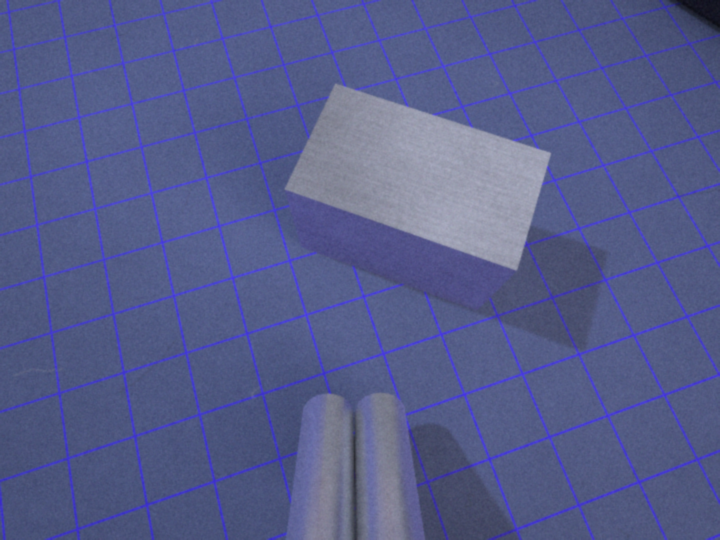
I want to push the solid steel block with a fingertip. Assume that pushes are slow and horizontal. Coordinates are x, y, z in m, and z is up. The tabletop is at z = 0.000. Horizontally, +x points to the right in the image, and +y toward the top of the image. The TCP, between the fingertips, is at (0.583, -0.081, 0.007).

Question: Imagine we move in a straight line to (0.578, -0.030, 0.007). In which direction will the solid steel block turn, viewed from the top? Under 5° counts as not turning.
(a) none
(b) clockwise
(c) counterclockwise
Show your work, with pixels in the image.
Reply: The push goes from (354, 438) to (334, 204).
In the image, it goes mostly up.
The center of mass is at (411, 205). Projected to the push's height, it's at (407, 219).
The push's line passes left of the center of mass.
Pushing up, left of the center of mass, turns it clockwise.
Answer: b

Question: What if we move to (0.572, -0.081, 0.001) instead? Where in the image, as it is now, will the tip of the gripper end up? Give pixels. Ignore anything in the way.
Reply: (302, 438)

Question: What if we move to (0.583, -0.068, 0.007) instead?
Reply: (354, 370)

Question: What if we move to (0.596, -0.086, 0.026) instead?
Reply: (436, 475)
